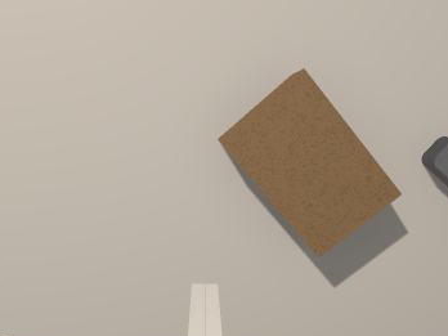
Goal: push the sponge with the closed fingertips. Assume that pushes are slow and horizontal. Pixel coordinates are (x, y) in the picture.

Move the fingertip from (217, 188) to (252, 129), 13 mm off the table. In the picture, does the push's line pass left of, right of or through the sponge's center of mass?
Left of it

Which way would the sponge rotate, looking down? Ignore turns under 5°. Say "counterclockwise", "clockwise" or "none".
clockwise
